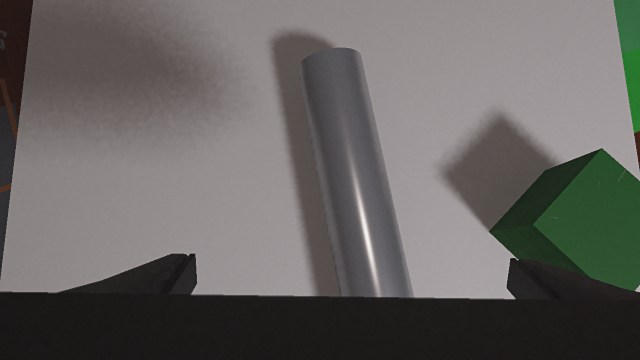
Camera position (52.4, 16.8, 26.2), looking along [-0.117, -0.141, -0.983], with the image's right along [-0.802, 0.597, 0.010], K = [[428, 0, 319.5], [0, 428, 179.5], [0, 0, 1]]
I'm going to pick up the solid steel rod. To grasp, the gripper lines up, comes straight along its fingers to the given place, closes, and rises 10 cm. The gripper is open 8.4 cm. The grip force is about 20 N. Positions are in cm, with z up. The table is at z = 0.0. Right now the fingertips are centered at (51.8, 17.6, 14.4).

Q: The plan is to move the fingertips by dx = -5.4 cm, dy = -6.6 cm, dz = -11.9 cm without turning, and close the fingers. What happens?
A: It slips out of the fingers as they lift.
